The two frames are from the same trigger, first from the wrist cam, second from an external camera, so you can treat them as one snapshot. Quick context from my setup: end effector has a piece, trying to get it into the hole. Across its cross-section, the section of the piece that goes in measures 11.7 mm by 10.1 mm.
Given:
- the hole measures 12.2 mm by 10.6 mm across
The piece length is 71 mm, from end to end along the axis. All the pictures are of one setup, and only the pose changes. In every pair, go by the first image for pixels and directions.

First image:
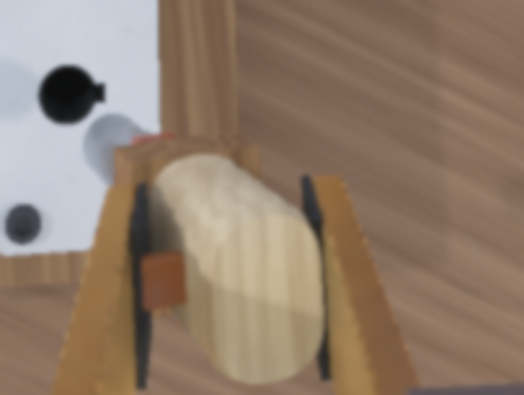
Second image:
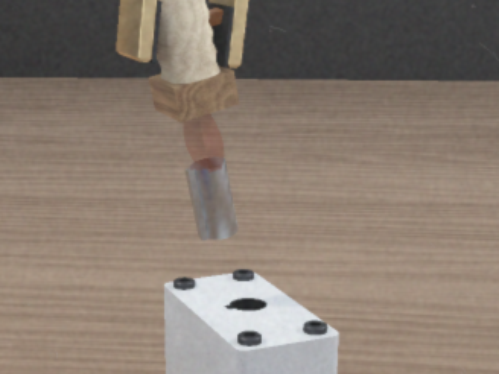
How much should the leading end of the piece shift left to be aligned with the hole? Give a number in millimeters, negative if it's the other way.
7.2

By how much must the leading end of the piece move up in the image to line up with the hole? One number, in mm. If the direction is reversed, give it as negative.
3.4

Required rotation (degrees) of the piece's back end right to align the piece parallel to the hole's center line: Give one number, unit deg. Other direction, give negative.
-11

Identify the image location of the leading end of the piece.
(111, 143)

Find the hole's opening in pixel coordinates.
(67, 94)

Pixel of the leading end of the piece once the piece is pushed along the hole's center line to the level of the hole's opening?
(105, 112)

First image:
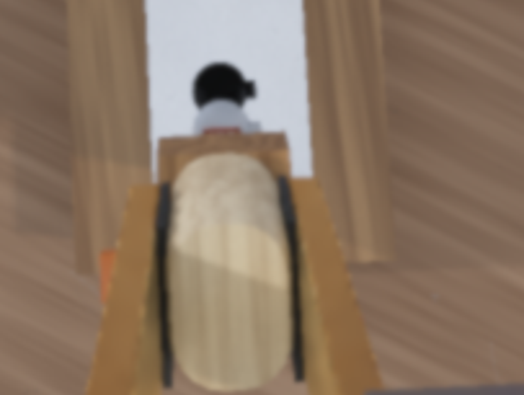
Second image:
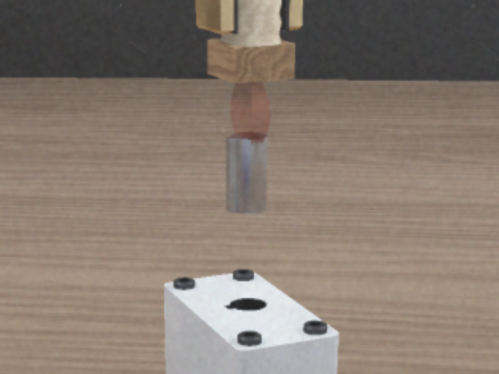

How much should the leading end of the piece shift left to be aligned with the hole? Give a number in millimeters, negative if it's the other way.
0.0

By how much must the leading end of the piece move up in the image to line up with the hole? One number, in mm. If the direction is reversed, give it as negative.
0.0

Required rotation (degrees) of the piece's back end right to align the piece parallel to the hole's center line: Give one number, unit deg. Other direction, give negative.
0

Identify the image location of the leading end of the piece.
(221, 130)

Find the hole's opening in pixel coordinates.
(219, 90)

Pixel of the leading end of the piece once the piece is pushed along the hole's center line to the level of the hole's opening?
(219, 90)
